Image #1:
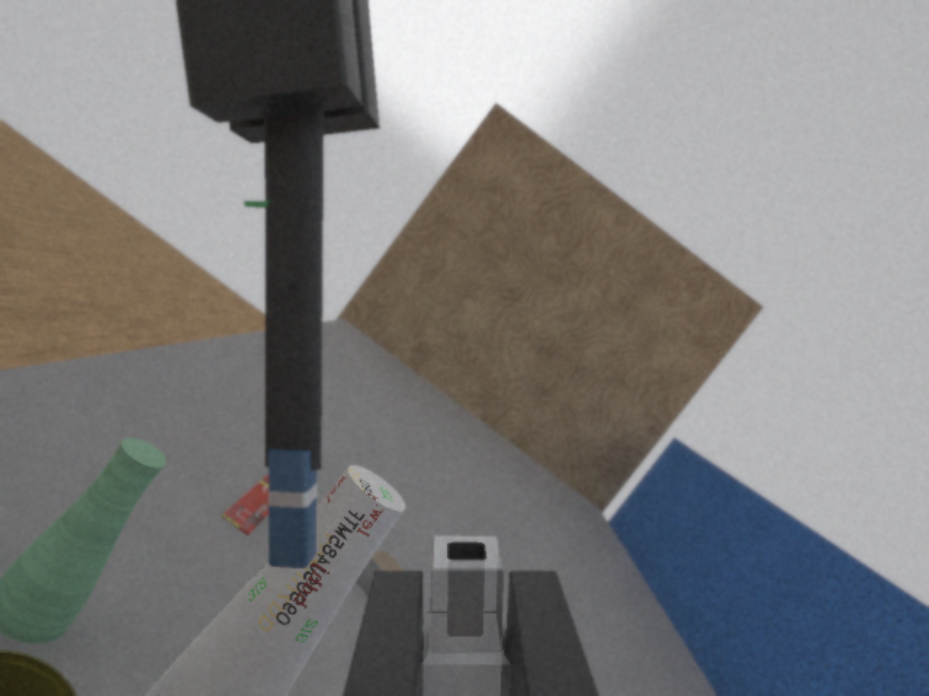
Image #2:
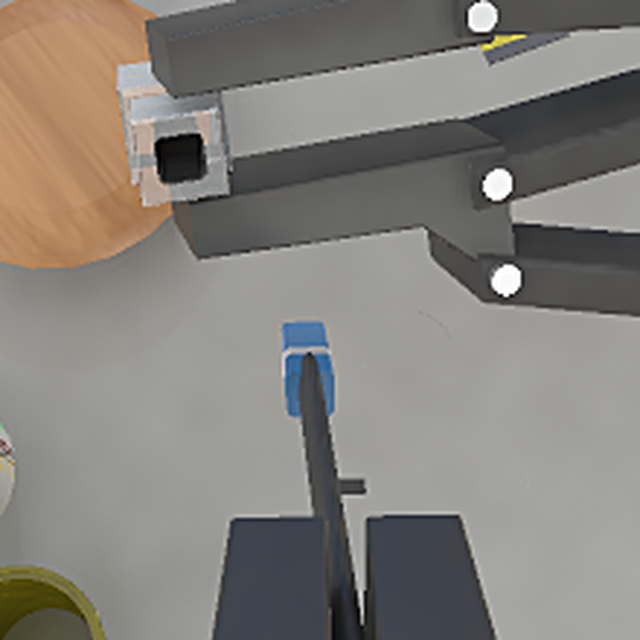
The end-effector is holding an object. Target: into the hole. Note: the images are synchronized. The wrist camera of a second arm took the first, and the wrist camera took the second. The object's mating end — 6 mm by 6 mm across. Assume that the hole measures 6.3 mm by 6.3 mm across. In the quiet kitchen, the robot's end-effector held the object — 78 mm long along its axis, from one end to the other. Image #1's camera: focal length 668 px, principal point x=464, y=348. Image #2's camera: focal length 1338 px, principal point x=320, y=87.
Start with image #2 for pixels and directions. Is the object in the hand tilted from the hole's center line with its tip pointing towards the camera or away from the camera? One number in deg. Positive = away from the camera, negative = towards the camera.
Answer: 1

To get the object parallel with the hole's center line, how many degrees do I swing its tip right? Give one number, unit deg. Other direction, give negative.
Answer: -4

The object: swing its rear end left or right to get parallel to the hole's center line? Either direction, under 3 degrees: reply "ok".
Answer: Right

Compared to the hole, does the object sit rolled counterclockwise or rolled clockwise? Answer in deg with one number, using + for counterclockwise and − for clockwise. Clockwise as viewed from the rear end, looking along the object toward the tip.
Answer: -6

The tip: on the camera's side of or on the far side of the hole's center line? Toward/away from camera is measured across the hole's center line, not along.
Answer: Far side

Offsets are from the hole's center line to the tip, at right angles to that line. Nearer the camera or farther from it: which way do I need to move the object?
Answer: Nearer the camera.

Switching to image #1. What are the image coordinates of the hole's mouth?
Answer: x=466, y=551

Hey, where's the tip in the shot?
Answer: x=292, y=559

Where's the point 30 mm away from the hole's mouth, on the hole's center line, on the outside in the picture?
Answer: x=469, y=385

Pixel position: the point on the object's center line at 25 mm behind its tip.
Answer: x=293, y=399

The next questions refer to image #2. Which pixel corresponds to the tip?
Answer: x=303, y=341

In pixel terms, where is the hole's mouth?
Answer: x=180, y=158

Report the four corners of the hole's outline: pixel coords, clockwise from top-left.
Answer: x=154, y=140, x=200, y=133, x=206, y=177, x=161, y=184

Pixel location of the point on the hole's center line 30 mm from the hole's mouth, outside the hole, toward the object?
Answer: x=192, y=222

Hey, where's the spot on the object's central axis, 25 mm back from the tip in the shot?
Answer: x=314, y=419

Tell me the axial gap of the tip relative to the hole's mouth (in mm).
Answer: 5.2 mm

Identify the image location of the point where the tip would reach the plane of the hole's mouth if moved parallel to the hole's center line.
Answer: x=298, y=327

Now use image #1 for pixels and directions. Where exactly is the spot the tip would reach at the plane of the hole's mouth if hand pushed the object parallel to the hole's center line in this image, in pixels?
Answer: x=293, y=590
